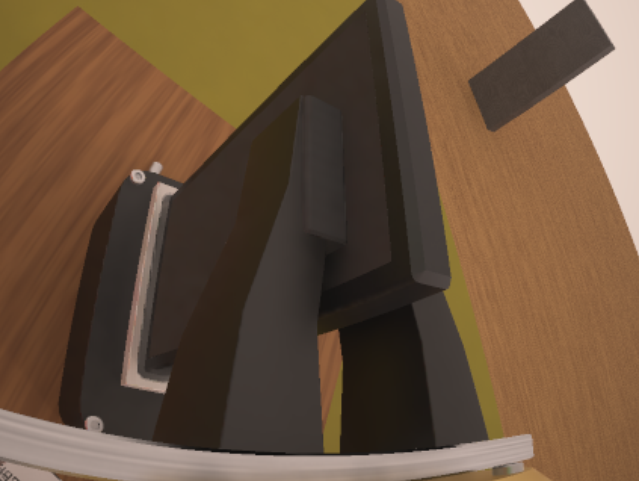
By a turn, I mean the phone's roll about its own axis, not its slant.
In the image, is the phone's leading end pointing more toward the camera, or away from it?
Away

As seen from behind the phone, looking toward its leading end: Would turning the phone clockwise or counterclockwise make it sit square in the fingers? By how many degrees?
0.0 degrees

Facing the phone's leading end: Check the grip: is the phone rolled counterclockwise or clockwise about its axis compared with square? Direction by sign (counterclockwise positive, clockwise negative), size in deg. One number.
0.0
